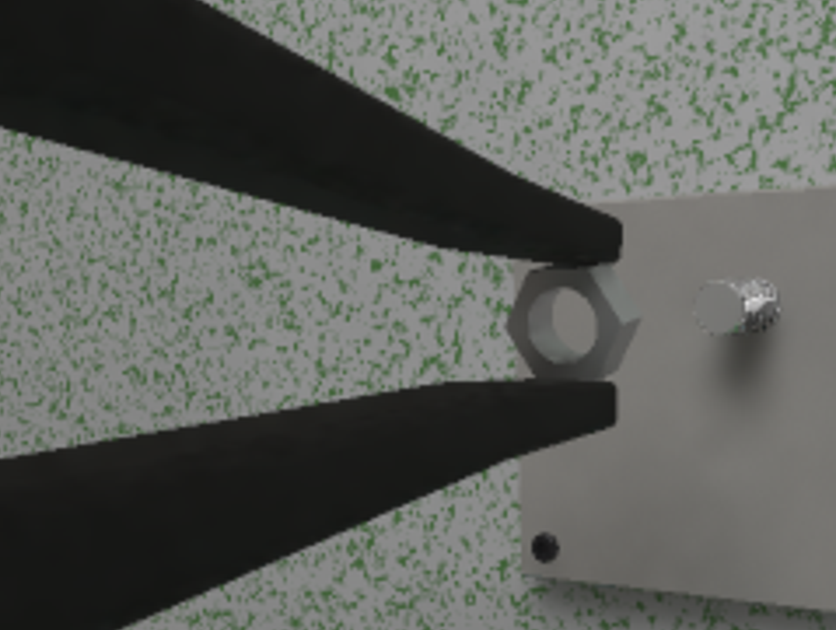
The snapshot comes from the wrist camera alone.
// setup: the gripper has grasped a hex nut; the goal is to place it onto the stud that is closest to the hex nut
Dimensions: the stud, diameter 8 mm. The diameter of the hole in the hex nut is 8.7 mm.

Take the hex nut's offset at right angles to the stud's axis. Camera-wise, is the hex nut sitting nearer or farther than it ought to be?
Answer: farther
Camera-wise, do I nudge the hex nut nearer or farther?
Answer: nearer
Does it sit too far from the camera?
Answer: Yes.
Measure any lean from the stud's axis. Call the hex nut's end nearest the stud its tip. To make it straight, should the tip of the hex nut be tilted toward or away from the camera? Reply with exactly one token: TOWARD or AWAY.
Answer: TOWARD
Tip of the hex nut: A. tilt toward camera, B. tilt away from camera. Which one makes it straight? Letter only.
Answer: A
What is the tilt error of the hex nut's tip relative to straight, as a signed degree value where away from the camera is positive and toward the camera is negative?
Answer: +8°
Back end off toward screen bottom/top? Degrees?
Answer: Toward screen bottom, 6°
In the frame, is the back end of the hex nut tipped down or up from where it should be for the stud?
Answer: down
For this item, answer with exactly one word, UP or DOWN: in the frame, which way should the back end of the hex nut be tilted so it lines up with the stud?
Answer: UP
